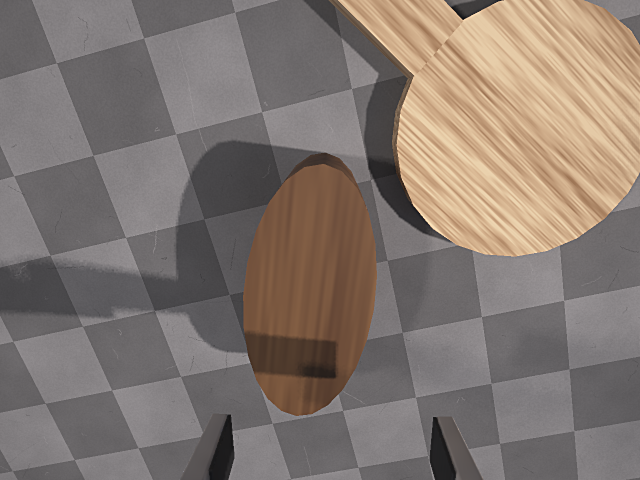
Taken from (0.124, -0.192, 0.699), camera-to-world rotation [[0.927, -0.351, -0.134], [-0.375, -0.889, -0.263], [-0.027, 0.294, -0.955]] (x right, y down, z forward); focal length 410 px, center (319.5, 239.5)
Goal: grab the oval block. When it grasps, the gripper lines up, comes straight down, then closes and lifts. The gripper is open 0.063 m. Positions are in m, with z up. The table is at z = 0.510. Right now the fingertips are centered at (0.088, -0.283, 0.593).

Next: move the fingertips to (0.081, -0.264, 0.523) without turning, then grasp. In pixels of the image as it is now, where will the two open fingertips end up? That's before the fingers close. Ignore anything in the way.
(237, 297) and (370, 298)

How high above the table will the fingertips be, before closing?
0.013 m

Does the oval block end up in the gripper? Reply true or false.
true
